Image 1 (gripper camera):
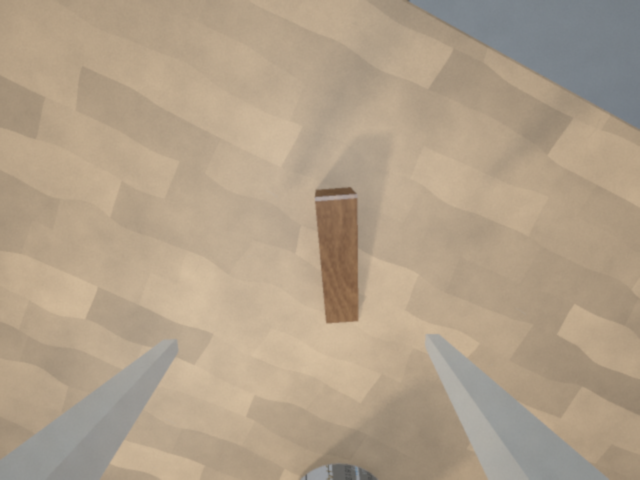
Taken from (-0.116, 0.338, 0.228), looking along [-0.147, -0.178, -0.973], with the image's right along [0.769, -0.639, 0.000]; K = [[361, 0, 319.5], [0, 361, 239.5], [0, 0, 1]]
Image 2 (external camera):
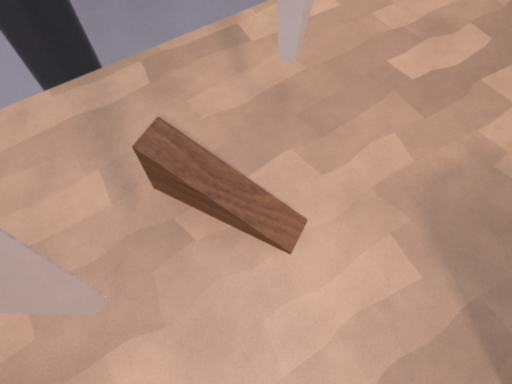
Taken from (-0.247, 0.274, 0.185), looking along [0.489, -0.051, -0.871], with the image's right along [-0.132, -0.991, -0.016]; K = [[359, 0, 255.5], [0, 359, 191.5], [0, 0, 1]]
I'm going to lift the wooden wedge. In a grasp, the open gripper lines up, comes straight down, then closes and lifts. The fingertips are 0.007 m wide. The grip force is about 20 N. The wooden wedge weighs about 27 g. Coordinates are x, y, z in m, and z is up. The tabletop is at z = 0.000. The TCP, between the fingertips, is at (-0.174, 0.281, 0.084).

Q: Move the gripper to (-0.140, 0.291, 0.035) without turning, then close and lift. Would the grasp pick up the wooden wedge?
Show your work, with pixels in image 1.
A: Open fingertips: (242, 252) and (439, 247)
Their height above the table: 0.035 m
Way in: clear.
Between the pads: nothing. They close 0.004 m short of it.
Answer: No

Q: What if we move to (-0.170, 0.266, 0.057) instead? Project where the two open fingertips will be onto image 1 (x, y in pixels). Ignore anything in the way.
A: (223, 336) and (433, 331)

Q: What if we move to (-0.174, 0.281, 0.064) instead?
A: (191, 325) and (413, 320)
